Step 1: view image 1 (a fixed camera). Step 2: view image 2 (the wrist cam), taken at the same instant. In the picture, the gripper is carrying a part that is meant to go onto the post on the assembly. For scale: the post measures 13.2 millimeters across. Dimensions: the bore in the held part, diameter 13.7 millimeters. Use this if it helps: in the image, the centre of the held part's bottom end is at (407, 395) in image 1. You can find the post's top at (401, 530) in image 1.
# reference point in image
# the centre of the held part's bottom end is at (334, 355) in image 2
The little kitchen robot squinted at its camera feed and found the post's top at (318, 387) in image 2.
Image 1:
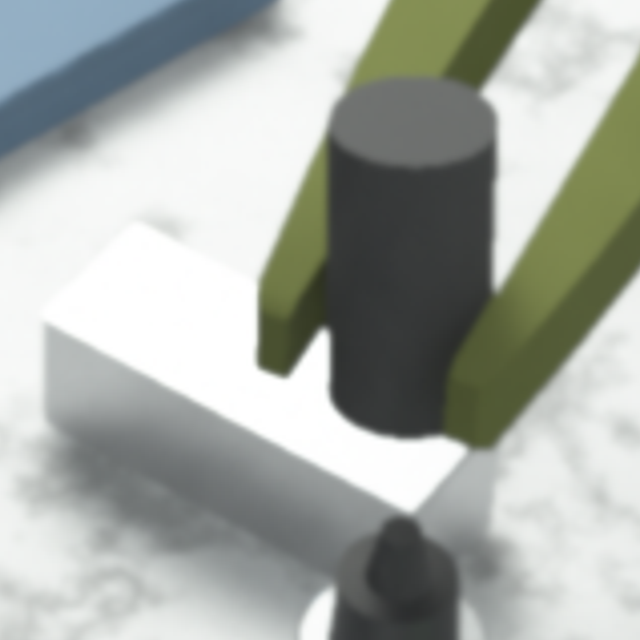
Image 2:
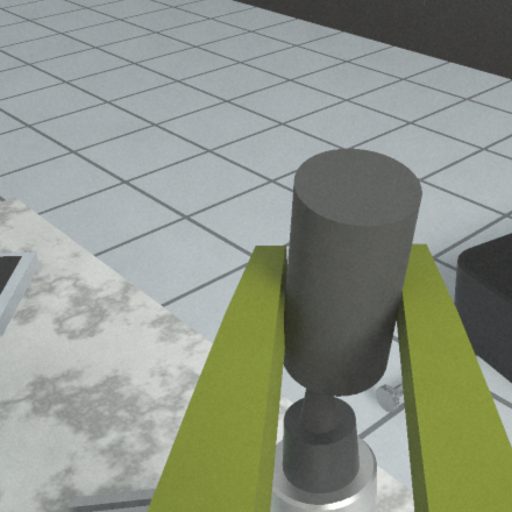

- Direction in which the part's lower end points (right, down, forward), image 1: [0.06, 0.84, 0.54]
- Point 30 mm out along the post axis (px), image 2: (313, 223)
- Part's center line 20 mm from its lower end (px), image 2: (348, 252)
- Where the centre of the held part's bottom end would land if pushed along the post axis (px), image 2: (335, 414)
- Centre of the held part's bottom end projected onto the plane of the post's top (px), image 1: (401, 476)

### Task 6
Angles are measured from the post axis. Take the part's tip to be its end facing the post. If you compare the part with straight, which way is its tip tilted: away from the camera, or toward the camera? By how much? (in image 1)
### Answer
Toward the camera, 11 degrees

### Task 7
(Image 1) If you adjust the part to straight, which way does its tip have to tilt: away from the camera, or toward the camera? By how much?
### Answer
Away from the camera, 11 degrees

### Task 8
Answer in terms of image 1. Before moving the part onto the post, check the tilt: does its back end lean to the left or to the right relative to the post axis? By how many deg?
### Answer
2° left

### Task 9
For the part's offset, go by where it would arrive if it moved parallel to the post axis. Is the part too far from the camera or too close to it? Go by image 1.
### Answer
Too far from the camera, by 6.9 mm.

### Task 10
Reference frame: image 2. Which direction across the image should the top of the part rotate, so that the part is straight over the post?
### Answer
Left

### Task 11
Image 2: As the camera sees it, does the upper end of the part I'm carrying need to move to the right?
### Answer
No
